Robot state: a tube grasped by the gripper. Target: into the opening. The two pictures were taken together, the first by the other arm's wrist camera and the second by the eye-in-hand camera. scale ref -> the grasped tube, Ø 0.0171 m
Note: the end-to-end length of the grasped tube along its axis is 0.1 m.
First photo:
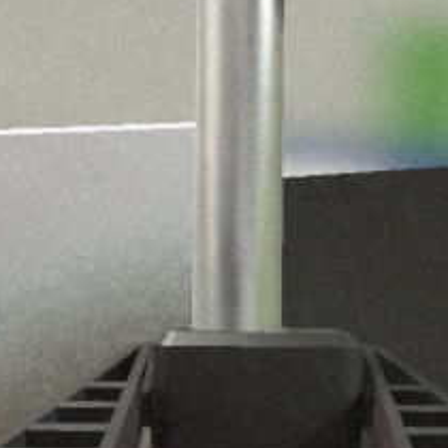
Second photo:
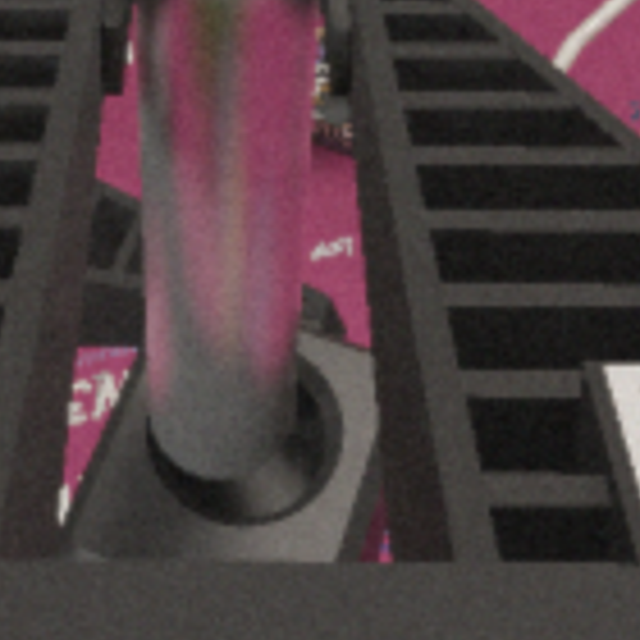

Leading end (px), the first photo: [236, 329]
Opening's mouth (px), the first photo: [243, 329]
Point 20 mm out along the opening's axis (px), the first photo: [244, 227]
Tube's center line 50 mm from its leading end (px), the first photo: [239, 70]
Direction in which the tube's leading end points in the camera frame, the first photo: [-0.01, 1.00, -0.05]
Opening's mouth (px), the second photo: [244, 427]
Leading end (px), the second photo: [221, 407]
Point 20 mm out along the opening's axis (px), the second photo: [247, 336]
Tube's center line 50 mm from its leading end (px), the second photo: [225, 152]
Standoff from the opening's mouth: 0.1 mm
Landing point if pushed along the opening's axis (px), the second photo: [221, 408]
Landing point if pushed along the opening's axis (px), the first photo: [236, 330]
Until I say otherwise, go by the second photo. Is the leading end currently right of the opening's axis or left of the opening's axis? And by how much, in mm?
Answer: Left, 2.8 mm
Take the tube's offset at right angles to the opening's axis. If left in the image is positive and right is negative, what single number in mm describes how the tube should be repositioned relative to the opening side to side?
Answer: -2.8 mm
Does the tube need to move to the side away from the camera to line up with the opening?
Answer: No
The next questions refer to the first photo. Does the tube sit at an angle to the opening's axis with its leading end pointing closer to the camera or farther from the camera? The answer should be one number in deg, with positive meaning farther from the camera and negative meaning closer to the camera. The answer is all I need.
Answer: 0
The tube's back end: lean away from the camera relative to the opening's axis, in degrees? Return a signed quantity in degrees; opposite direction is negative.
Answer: 0
